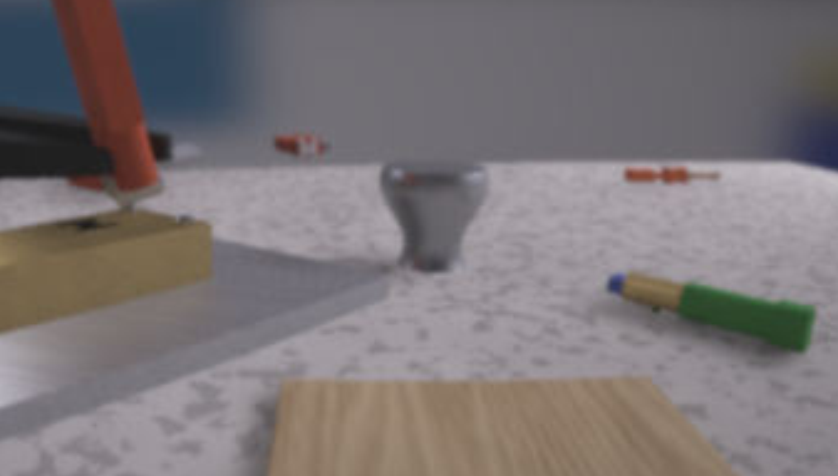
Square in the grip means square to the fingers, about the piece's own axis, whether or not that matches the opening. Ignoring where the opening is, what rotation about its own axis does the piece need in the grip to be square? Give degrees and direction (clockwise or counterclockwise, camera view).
26° counterclockwise

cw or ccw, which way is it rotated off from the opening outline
cw

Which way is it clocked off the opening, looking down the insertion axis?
Clockwise

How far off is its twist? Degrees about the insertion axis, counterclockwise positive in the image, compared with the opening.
-22

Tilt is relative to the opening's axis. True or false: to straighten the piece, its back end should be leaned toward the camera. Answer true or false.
false

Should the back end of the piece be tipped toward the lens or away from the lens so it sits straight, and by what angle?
Away from the lens, 10°

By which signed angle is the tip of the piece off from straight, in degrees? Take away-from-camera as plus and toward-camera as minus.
+10°

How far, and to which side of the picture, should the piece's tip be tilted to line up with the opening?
13° to the left

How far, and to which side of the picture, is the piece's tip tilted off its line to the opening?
13° to the right

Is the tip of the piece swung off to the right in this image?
Yes.

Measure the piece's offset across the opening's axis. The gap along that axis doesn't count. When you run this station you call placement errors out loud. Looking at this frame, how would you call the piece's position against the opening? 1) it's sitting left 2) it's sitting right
2

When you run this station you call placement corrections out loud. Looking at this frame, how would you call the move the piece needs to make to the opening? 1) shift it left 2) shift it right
1

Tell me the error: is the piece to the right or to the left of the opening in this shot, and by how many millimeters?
To the right, 15 millimeters
